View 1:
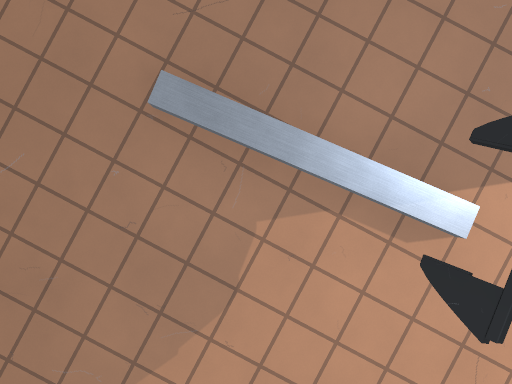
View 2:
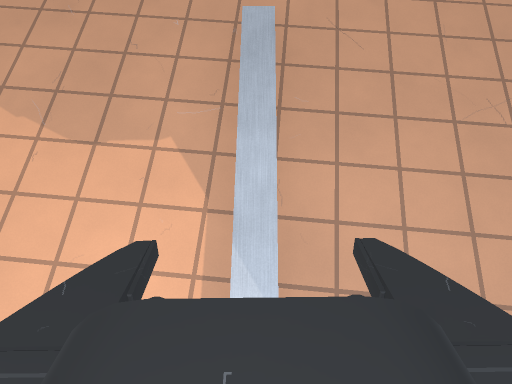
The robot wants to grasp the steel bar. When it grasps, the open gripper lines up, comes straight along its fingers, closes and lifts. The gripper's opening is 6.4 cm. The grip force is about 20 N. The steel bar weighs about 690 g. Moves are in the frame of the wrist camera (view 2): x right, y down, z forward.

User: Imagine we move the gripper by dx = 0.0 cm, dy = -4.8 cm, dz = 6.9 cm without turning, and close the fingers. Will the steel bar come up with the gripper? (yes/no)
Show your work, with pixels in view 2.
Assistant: Open fingertips: (195, 136) and (315, 134)
Their height above the table: 2.5 cm
Way in: clear.
Between the pads: nothing. They close 0.5 cm to the side of it.
Answer: no

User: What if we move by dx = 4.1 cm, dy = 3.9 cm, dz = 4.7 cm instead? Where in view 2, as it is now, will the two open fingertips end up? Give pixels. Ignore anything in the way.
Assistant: (275, 313) and (412, 312)

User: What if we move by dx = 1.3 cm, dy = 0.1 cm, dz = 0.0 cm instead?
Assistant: (197, 250) and (392, 248)

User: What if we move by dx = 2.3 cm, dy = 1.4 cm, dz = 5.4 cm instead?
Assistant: (236, 258) and (367, 256)

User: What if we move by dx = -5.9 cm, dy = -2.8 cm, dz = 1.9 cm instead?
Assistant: (19, 166) and (186, 165)

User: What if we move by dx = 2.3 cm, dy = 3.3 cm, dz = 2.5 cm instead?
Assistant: (233, 319) and (393, 317)

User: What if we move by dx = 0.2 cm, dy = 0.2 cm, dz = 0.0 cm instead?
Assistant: (163, 252) and (358, 250)

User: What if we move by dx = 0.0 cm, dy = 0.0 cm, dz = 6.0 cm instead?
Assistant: (192, 227) and (319, 226)
